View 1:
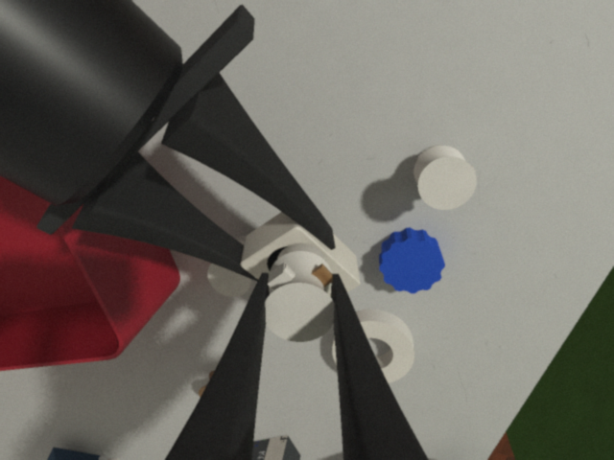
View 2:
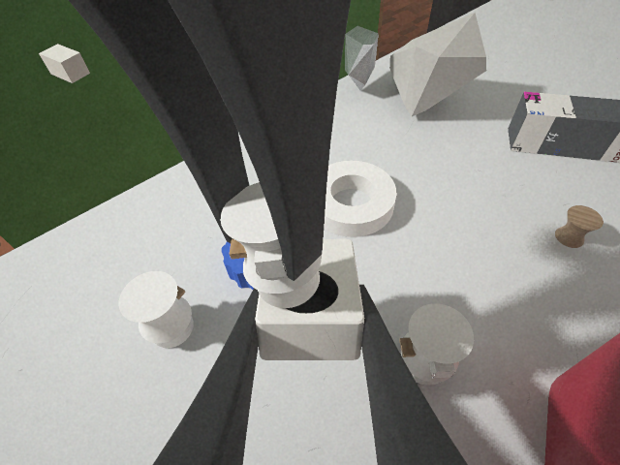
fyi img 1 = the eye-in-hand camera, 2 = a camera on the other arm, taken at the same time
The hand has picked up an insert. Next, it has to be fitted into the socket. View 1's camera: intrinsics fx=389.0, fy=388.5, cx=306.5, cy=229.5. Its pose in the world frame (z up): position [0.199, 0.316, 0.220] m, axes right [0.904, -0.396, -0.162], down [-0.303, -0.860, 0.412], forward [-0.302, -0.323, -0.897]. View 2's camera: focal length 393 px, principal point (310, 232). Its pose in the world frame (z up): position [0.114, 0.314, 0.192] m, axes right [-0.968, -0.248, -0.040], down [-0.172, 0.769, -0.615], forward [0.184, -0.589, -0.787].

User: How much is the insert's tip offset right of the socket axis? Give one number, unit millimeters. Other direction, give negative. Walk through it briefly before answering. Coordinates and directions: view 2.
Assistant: Tip at (289, 282), socket at (306, 289)
Gap along the axis ≈ 3.7 mm
Pushed straight in, it lands at (289, 290)
Its miss has a component of 16.9 px left
Scale that way ≈ 2.91 px/mm
Offset = 16.9 / 2.91 = 5.8 mm
=> -5.8

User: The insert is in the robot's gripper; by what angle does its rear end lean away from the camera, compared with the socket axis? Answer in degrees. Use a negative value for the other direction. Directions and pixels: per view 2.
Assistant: -12

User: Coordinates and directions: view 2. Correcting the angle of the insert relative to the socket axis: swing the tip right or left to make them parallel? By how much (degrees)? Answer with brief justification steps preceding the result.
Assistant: Tip at (289, 282)
30 mm back along its center line: (268, 219)
If it were straight, that would be at (286, 205)
The difference has a component of 16.9 px left
At about 3.46 px/mm, that's 16.9 / 3.46 = 4.9 mm
Its rear end leans asin(4.9 / 30) = 9° that way, so its tip points right
=> Left, 9 deg
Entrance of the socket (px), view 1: (292, 264)
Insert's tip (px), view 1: (301, 264)
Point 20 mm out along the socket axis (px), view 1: (290, 299)
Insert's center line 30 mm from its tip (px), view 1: (299, 306)
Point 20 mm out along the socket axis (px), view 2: (305, 242)
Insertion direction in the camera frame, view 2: [0.00, 0.83, 0.56]
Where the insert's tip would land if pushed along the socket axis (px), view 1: (301, 258)
